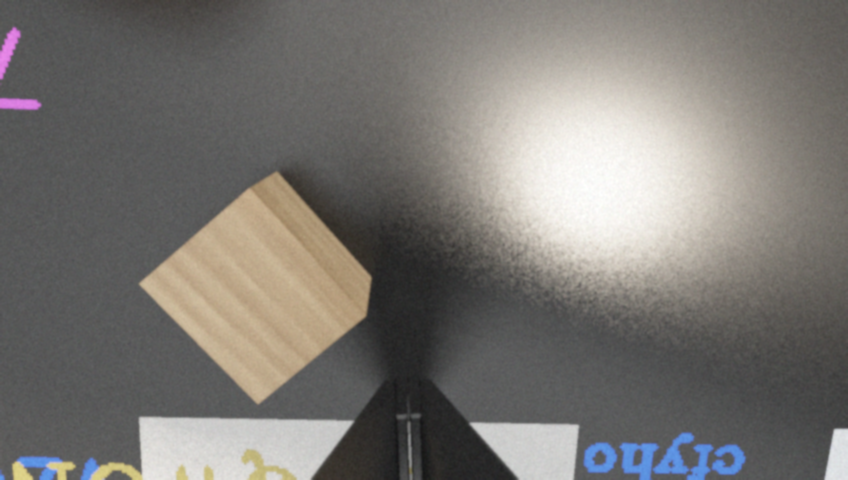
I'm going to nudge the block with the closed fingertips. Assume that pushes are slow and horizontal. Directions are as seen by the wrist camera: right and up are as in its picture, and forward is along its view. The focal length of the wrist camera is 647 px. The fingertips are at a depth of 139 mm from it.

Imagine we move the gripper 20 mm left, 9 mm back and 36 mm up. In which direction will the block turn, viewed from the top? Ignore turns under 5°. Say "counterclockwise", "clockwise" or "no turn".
counterclockwise

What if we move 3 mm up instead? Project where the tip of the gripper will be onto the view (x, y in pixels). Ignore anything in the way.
[408, 392]
